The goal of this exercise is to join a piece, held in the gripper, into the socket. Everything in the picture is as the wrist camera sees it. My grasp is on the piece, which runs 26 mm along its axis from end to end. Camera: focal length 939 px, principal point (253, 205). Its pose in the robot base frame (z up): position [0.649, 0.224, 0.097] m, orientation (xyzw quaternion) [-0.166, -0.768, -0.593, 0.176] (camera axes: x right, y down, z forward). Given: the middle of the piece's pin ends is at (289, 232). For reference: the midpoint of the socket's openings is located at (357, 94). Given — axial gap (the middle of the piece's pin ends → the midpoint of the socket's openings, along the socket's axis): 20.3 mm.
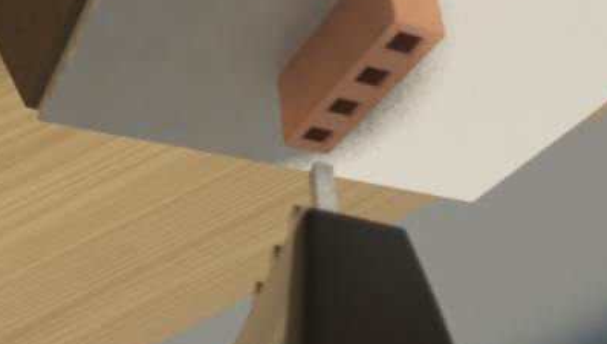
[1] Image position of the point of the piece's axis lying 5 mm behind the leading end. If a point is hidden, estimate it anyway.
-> (290, 260)
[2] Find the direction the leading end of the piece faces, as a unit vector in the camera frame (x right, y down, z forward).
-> [0.00, -0.70, 0.71]
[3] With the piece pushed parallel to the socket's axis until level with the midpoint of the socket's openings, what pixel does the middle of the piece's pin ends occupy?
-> (277, 107)
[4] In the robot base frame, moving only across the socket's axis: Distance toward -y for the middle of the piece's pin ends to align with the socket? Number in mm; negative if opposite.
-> 1
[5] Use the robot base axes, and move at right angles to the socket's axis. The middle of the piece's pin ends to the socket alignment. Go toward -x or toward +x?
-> -x
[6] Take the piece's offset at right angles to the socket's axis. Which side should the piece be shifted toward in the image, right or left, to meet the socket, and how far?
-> Right, 12 mm
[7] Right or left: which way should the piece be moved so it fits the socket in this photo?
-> right
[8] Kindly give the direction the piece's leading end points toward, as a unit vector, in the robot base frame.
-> [-0.37, 0.52, -0.77]
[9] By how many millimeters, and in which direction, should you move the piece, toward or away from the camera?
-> 1 mm toward the camera
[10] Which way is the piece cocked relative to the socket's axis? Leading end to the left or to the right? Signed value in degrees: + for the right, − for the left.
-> 1
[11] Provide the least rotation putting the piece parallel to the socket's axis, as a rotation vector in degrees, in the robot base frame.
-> [-16, -2, 6]
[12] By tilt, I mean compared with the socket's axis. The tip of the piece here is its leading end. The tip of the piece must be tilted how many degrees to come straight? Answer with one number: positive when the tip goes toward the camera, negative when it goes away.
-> +18°
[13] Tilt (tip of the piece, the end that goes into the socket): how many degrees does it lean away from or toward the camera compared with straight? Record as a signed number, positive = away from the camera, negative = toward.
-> 18°
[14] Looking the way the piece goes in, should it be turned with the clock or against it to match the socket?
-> With it
